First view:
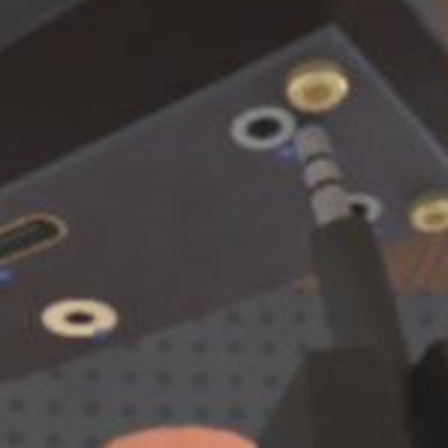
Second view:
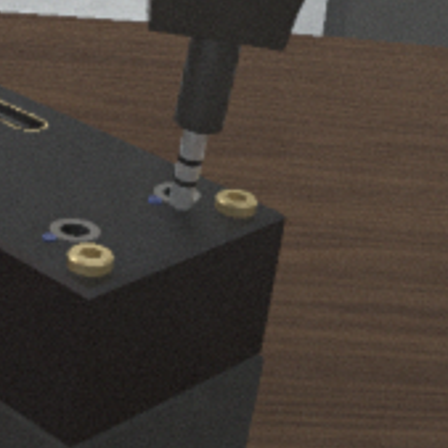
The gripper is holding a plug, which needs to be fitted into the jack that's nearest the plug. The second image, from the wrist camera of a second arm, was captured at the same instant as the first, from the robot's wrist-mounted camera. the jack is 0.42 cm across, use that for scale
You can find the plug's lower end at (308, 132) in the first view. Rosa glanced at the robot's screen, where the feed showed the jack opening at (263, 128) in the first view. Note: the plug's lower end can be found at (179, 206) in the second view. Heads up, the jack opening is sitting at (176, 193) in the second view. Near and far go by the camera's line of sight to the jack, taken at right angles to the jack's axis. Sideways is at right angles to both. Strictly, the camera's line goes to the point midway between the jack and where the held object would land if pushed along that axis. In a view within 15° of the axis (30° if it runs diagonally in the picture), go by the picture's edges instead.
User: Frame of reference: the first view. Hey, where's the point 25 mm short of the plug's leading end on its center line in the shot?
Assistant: (366, 328)
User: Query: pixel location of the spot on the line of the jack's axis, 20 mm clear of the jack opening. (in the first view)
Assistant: (280, 289)
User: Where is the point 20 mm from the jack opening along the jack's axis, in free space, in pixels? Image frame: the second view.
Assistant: (192, 66)
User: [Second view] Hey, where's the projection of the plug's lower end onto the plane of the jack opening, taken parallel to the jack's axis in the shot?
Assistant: (179, 208)
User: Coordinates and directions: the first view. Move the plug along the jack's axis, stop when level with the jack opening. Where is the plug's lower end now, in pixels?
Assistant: (307, 130)
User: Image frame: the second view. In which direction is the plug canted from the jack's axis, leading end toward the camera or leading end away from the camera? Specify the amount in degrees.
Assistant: Away, 6°
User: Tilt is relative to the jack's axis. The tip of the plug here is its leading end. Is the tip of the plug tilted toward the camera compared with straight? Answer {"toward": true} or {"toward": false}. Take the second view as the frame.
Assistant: {"toward": false}
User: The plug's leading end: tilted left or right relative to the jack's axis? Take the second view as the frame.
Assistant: Left
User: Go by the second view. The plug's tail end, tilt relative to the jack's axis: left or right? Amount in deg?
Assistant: Right, 5°
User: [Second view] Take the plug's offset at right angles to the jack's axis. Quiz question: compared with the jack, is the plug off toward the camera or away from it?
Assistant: Toward it
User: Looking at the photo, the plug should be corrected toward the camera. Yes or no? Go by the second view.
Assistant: No
